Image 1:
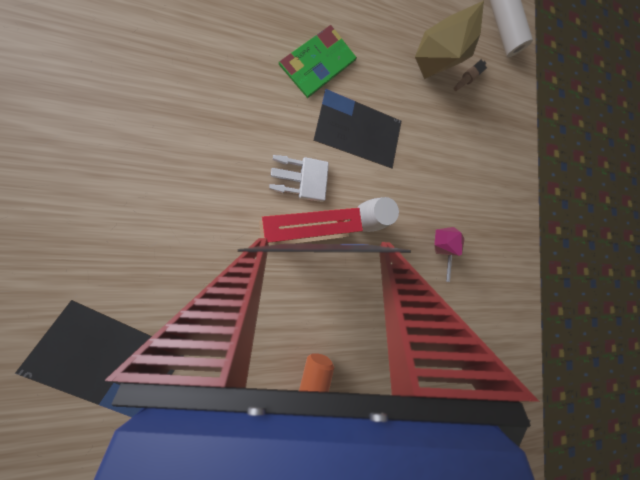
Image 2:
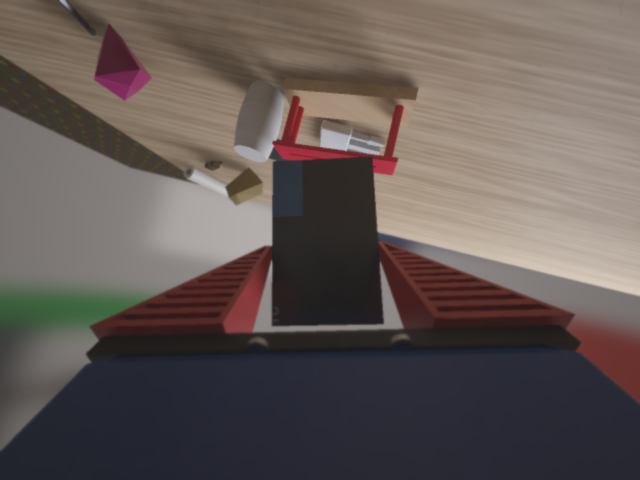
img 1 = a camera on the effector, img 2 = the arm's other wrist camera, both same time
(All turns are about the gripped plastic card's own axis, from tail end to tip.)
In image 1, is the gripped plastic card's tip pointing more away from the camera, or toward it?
Away

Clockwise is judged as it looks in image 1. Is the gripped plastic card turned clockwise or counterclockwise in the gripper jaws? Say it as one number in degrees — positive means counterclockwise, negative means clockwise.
2

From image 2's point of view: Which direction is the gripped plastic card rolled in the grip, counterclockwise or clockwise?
Counterclockwise
